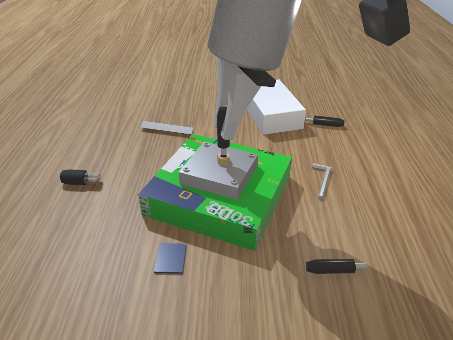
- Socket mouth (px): (223, 155)
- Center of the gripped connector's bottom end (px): (223, 154)
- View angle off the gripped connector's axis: 55°
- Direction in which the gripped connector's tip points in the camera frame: [0.00, 0.79, 0.61]
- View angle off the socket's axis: 55°
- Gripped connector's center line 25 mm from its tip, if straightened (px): (223, 132)
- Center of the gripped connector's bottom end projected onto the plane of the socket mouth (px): (223, 155)
